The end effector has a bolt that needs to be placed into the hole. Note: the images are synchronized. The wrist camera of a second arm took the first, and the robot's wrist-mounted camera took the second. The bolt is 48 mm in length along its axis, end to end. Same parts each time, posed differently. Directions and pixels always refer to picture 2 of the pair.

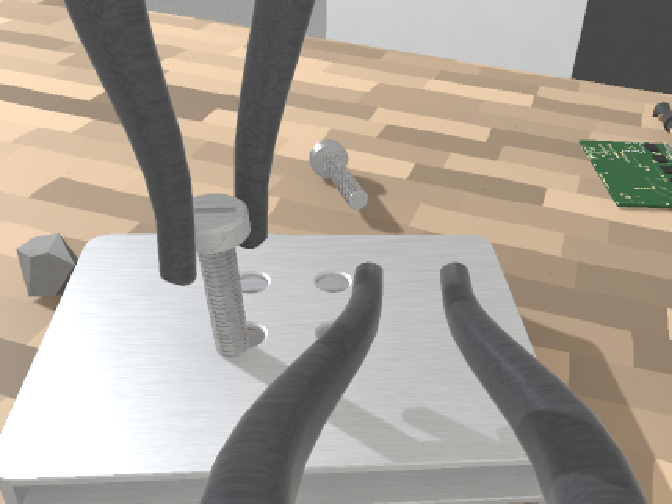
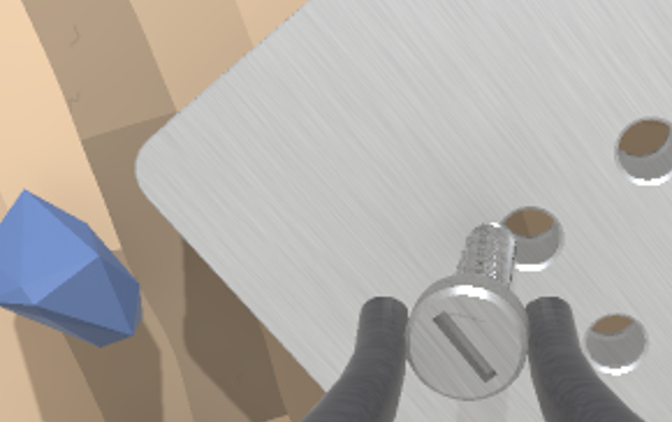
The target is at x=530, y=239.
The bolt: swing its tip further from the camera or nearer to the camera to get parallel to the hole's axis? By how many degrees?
nearer, 1°
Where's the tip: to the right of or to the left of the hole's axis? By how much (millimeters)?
left, 7 mm
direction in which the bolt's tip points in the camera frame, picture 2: [0.12, -0.37, 0.92]

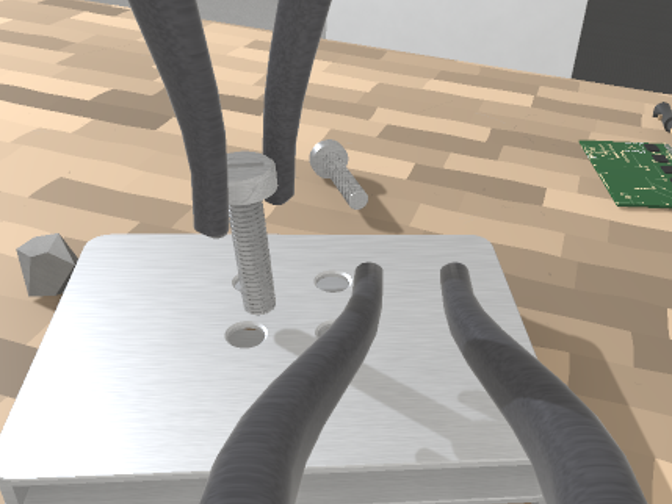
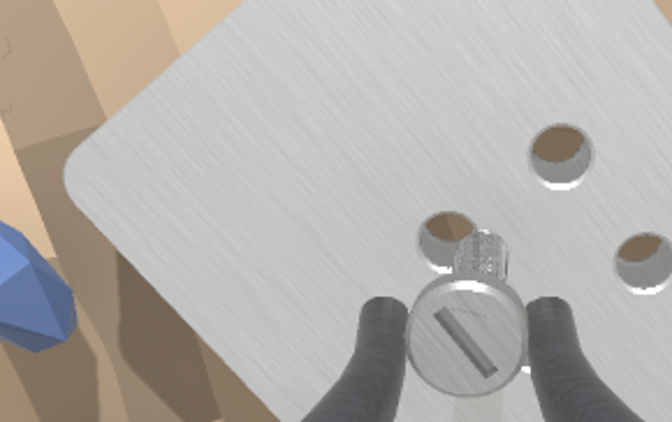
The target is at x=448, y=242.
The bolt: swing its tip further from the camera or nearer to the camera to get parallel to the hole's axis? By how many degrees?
nearer, 3°
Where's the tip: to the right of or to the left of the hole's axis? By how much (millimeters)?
right, 7 mm
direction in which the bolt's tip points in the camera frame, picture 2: [0.09, -0.32, 0.94]

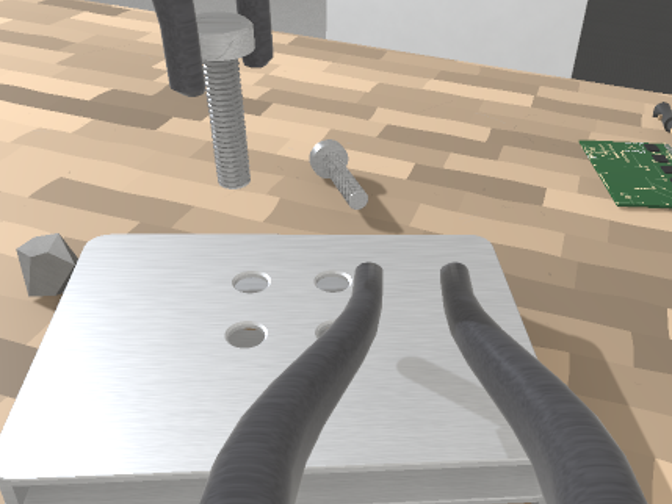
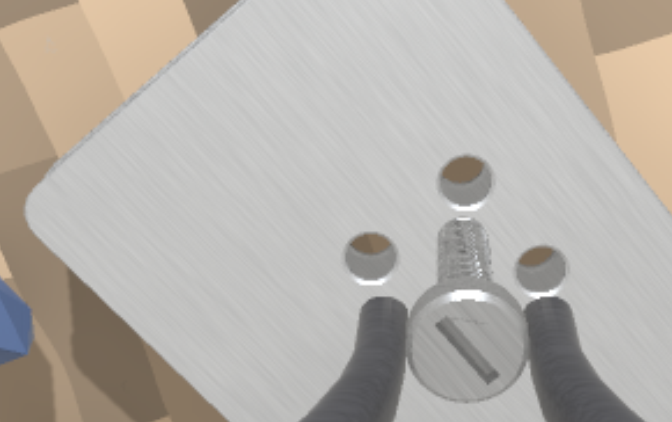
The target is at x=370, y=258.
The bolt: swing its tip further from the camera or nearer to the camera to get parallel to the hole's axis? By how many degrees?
0°
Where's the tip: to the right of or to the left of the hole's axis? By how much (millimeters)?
right, 19 mm
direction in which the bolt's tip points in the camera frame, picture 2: [0.00, -0.40, 0.92]
